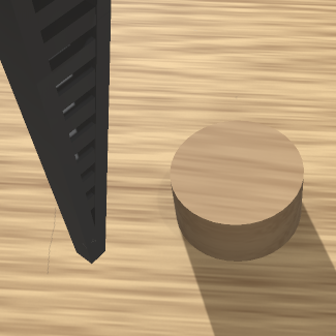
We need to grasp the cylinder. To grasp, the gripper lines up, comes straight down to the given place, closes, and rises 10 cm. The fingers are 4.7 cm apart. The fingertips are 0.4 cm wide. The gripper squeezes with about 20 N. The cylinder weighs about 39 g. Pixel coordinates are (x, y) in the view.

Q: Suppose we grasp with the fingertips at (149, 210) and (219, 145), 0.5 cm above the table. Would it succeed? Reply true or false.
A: false
